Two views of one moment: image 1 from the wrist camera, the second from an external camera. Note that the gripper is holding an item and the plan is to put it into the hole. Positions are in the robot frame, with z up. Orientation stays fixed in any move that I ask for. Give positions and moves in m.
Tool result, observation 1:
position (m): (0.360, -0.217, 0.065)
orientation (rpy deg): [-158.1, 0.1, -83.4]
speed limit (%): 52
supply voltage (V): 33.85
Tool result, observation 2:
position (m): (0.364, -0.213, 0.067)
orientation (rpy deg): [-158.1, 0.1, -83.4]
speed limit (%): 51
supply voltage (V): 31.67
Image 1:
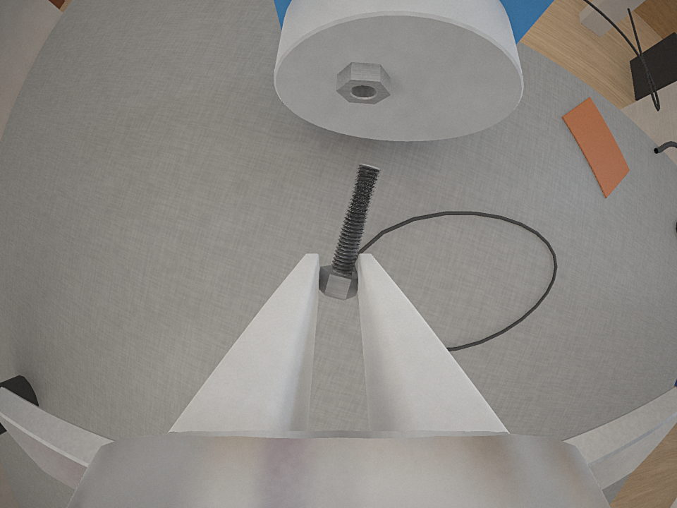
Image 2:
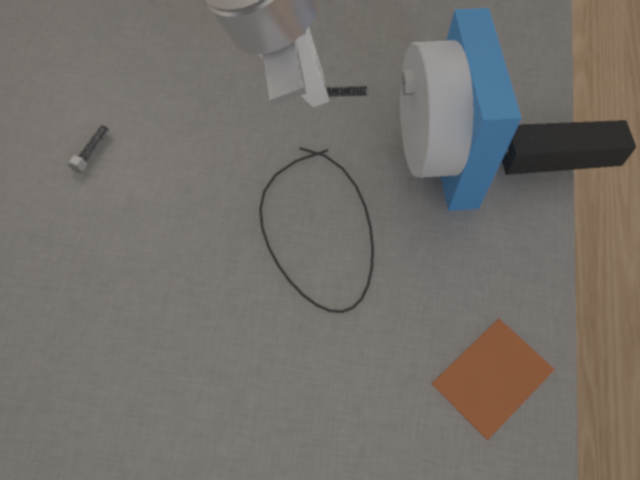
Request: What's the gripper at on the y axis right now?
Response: -0.213 m
